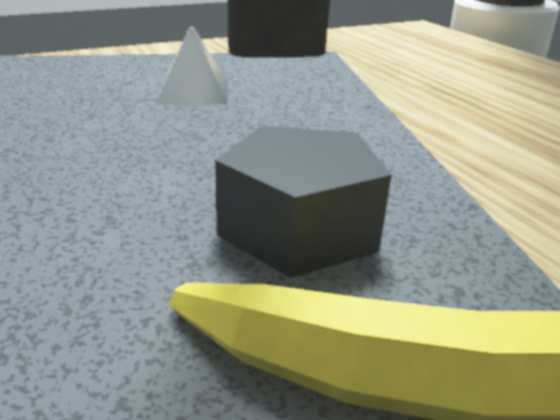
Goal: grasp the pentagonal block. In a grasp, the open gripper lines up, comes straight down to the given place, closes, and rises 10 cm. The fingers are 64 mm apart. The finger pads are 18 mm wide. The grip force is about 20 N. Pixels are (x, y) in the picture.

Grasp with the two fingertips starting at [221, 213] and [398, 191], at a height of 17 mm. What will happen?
It's held firmly, and lifts cleanly.
